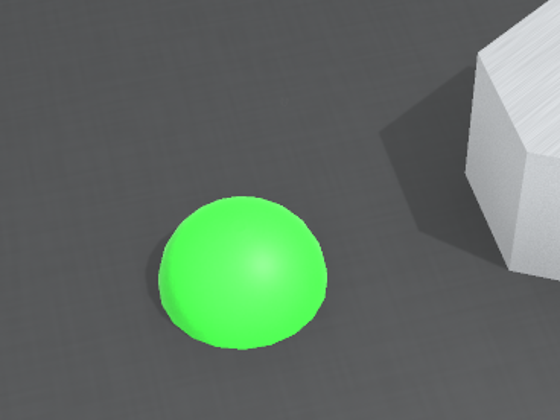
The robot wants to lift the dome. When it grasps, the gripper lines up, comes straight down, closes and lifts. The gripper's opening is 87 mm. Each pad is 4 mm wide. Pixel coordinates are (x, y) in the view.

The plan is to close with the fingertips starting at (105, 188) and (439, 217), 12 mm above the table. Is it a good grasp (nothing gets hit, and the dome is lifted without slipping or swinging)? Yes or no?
No
